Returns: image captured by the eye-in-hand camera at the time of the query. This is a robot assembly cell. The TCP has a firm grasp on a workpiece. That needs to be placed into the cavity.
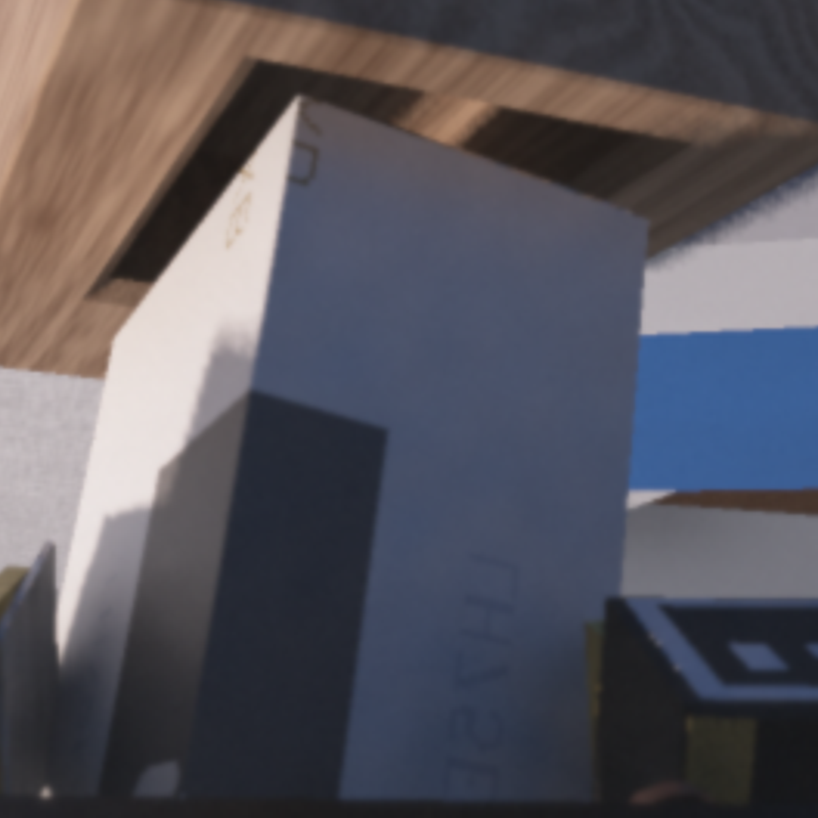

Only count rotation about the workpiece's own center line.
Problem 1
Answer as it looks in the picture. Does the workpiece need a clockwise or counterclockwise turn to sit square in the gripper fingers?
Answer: Counterclockwise
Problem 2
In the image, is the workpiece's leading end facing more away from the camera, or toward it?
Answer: Away
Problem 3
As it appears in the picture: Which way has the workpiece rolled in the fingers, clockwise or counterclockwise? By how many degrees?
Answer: 21° clockwise
